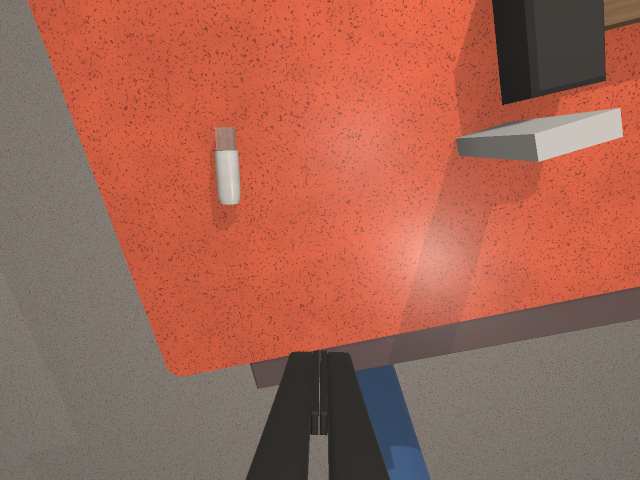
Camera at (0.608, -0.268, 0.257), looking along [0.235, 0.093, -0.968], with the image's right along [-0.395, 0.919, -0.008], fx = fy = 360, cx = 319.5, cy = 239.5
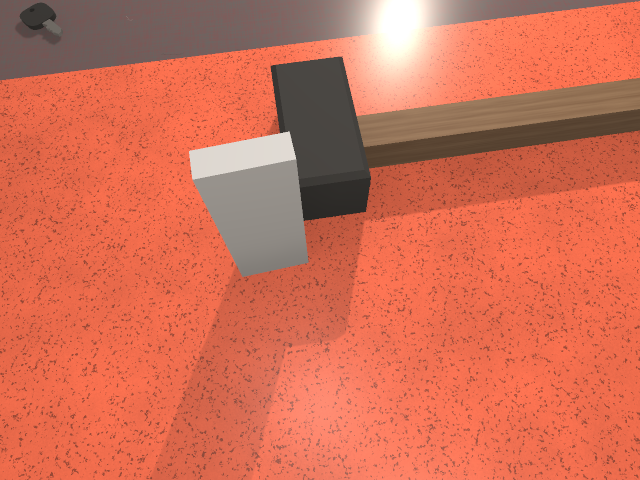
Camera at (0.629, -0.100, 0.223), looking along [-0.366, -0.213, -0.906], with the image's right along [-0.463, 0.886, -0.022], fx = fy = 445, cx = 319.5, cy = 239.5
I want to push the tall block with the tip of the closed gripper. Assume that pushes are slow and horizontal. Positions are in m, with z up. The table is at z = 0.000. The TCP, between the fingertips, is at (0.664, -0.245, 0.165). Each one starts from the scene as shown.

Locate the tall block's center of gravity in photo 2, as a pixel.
(261, 218)

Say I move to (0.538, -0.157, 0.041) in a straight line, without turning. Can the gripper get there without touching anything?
No

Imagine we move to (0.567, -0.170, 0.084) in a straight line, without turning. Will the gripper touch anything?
Yes.
